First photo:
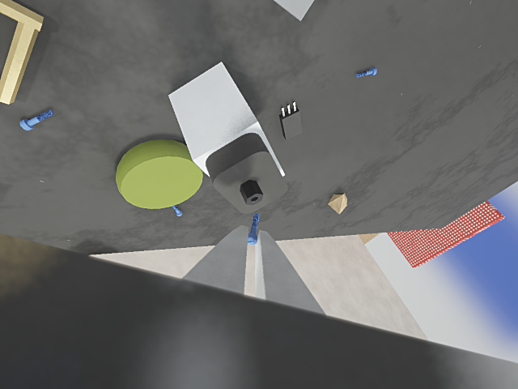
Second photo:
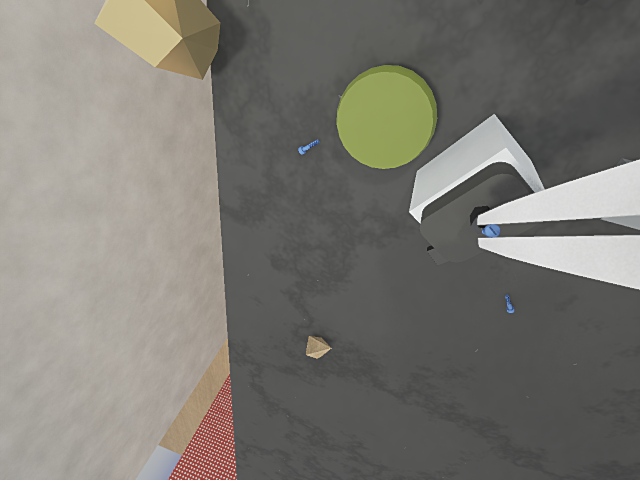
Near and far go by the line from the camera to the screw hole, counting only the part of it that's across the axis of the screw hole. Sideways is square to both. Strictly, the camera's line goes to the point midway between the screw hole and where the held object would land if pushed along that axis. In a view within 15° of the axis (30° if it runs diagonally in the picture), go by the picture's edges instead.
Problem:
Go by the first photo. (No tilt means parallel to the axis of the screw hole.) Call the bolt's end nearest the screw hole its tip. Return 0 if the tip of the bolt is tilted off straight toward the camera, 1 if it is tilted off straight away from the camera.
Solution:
1

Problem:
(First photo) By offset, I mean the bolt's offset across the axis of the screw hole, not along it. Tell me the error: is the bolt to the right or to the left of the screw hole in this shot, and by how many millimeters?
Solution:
To the left, 2.7 millimeters

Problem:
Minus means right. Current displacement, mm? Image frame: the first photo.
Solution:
2.7 mm

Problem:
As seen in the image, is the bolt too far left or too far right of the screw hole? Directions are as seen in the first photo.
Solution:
Too far left

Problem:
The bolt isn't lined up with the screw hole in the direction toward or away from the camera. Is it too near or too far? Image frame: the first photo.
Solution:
Too near

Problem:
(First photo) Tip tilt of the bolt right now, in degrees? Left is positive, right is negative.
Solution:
-27°

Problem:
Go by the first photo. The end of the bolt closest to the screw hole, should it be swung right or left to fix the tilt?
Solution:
It should be swung left.

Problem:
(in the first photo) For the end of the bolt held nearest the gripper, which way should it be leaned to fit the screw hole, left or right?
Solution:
right
